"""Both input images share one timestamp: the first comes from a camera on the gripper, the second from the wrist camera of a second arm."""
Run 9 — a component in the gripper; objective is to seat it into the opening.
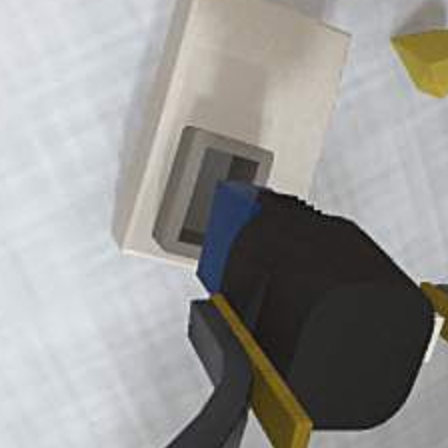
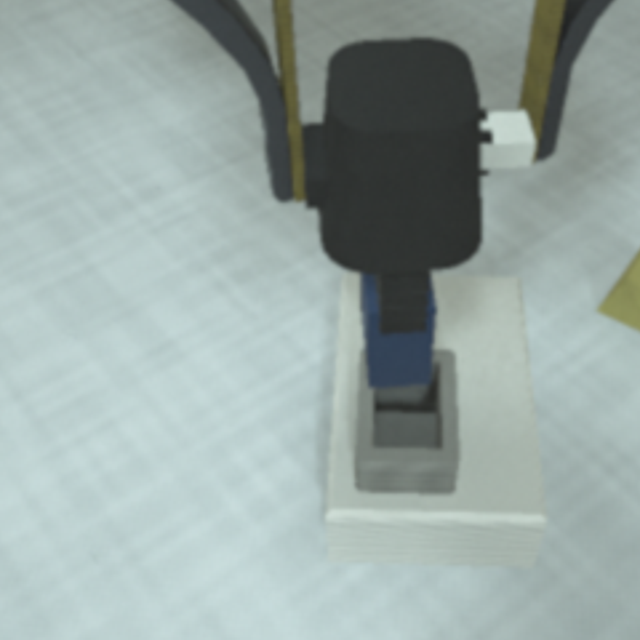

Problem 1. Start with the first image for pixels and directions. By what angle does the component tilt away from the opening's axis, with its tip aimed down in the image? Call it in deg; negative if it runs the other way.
-3
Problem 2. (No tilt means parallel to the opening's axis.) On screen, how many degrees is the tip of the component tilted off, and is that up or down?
3°, up
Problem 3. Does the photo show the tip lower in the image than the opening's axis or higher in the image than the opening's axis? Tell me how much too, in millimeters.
Lower, 1.7 mm
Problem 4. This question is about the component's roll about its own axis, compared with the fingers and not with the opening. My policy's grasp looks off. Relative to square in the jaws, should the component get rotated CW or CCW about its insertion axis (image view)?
CCW
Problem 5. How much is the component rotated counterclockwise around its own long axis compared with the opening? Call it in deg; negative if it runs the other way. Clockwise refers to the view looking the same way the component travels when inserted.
6
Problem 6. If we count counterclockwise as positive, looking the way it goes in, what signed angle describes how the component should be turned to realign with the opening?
-6°
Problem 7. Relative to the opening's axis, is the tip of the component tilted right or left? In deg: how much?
Right, 1°
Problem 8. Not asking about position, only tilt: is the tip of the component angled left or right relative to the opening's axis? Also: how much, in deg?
Right, 1°
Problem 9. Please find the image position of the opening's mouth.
(219, 201)
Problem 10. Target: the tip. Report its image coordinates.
(231, 230)
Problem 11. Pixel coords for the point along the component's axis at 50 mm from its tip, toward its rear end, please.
(329, 328)
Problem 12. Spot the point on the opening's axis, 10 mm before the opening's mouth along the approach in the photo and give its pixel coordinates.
(231, 210)
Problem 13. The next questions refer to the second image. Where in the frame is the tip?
(393, 345)
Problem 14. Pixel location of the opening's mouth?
(407, 402)
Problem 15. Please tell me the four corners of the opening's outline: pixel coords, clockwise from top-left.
(375, 359), (440, 361), (442, 449), (372, 447)
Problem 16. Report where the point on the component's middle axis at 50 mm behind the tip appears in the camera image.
(400, 142)
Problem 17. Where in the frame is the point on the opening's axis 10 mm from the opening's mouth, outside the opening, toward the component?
(409, 373)
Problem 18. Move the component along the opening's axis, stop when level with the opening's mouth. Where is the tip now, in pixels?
(391, 411)
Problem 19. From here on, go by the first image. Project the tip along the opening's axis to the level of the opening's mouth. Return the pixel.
(203, 208)
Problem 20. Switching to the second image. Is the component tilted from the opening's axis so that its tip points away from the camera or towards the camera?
Away
